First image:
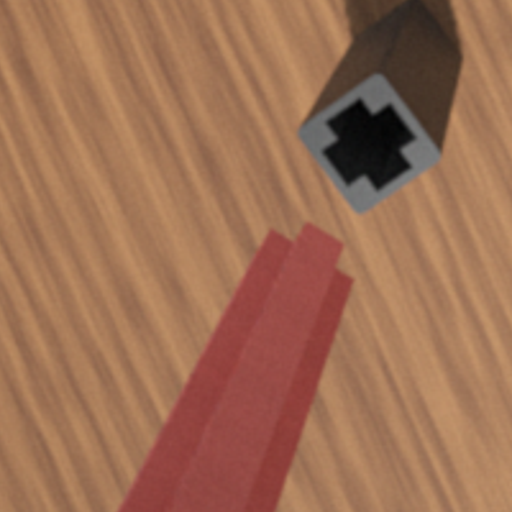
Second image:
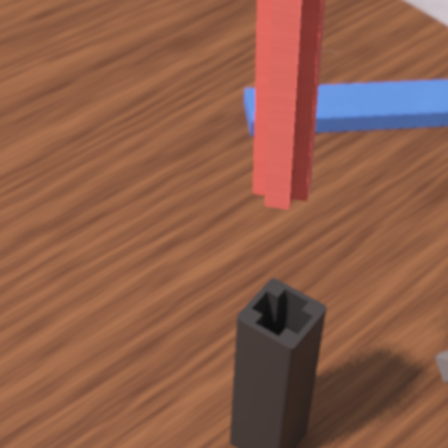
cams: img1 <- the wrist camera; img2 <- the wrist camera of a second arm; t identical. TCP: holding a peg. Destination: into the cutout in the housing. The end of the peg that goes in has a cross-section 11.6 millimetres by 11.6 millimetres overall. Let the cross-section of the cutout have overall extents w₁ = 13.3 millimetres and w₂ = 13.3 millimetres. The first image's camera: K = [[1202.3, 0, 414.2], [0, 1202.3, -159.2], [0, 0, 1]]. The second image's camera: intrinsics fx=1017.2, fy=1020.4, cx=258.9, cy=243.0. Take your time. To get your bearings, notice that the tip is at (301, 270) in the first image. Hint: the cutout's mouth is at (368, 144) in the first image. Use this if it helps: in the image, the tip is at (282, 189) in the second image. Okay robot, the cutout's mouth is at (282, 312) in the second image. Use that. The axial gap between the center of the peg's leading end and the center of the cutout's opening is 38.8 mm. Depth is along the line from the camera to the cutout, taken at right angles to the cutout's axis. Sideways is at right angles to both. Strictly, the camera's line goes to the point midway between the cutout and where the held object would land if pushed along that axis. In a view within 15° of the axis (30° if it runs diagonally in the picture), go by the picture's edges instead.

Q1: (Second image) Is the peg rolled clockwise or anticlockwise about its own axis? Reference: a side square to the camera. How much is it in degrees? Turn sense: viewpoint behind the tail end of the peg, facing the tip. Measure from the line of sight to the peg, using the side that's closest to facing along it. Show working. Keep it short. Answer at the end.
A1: Across its tip, its midline runs from (255, 185) to (308, 193)
Square to the camera, that would run from (254, 187) to (309, 190)
So it's rolled about 9° clockwise
So: Clockwise, 9 degrees

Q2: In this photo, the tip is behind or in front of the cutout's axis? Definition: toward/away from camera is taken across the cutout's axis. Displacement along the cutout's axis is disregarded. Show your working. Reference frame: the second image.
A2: The second image: tip at (282, 189), cutout at (282, 312)
The first image: tip at (301, 270), cutout at (368, 144)
Let g be the gap along the axis, d the offset away from the second image's camera, and s the offset to the right in the second image
s ≈ -2.9 mm
In the second image it looks 26.0 mm out along the axis: 0.64 g + 0.77 d + 0.01 s = 26.0
In the first image it looks -1.6 mm across the axis (right is positive): -1.0 d + 0.04 s = -1.6
Solving: g = 38.9 mm, d = 1.5 mm
So: Behind

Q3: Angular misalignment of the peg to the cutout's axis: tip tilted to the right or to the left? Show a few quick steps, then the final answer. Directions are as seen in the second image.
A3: Tip at (282, 189)
30 mm back along its center line: (287, 75)
If it were straight, that would be at (293, 75)
The difference has a component of 5.1 px to the left
At about 5.19 px/mm, that's 5.1 / 5.19 = 1.0 mm
Its tail end leans asin(1.0 / 30) = 2° that way, so its tip points to the right
So: Right

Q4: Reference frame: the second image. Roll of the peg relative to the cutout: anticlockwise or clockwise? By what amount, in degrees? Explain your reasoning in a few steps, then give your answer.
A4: Across its tip, its midline runs from (255, 185) to (308, 193)
Matched to the cutout, that would run from (259, 178) to (305, 200)
So it's rolled about 22° anticlockwise
So: Anticlockwise, 22 degrees
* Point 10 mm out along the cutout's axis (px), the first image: (358, 168)
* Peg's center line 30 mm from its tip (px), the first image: (236, 421)
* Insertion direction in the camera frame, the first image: [0.10, -0.09, 0.99]
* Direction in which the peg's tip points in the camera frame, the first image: [0.11, -0.12, 0.99]
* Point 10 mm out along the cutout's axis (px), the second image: (285, 284)
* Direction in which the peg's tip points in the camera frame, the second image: [-0.02, 0.69, 0.72]
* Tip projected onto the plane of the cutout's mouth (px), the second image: (270, 306)
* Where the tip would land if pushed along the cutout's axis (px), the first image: (352, 156)

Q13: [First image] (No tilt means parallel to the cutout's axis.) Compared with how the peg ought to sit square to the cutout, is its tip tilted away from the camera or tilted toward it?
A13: Toward it

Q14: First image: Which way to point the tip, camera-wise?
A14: Away from the camera.
